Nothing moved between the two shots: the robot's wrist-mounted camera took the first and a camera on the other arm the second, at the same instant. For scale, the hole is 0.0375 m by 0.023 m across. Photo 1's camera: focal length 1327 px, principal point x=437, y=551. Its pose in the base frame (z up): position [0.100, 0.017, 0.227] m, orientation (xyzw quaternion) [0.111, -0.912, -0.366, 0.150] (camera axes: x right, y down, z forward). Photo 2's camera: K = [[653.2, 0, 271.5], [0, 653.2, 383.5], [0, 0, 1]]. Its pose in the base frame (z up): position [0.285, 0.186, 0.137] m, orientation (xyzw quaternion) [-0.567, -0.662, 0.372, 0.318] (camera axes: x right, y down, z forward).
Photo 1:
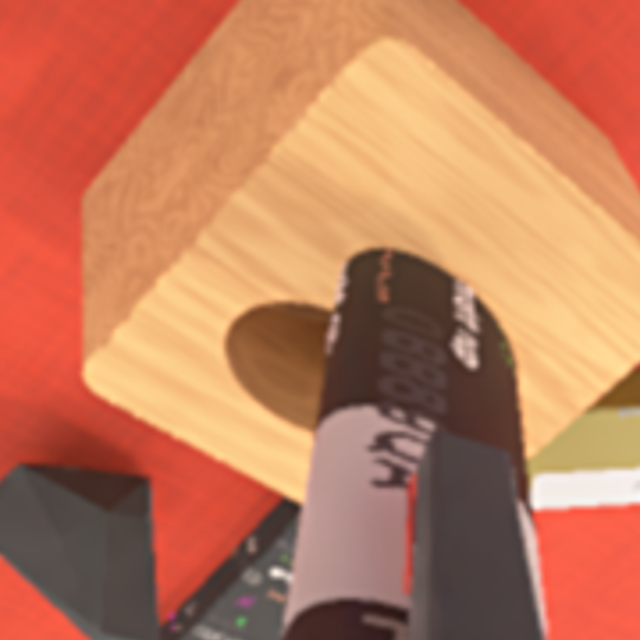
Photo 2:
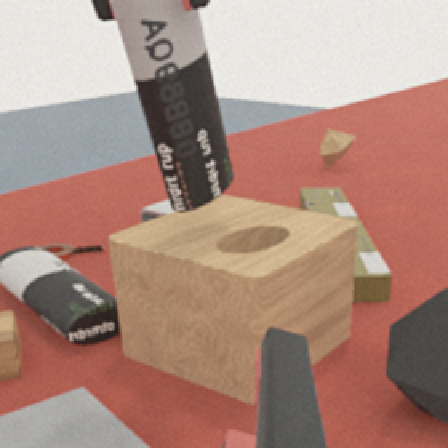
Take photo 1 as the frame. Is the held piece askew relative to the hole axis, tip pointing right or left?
right
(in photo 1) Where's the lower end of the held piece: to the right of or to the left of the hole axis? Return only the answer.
right
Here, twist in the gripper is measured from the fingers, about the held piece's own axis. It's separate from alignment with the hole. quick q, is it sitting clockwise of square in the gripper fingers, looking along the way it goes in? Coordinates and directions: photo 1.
yes
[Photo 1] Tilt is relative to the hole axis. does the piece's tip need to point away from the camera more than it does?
no
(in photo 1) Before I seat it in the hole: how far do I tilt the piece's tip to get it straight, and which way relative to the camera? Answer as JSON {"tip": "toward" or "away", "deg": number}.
{"tip": "toward", "deg": 13}
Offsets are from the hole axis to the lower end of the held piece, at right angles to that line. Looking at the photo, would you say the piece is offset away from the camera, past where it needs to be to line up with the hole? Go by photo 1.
No
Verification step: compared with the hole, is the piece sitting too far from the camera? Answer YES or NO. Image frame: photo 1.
NO
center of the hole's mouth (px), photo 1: x=324, y=374
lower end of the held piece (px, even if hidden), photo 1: x=429, y=329
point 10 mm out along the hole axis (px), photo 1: x=332, y=412
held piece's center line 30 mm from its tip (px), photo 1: x=428, y=426
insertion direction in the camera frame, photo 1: [-0.19, -0.70, 0.69]
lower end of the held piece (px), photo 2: x=203, y=193
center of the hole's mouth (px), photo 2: x=253, y=238
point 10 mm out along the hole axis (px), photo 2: x=253, y=213
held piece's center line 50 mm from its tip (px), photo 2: x=170, y=59
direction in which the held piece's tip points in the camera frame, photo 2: [0.16, 0.71, 0.69]
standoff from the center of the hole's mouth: 14.6 mm
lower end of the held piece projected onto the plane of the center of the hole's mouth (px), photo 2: x=205, y=229
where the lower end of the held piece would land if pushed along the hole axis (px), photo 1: x=411, y=275
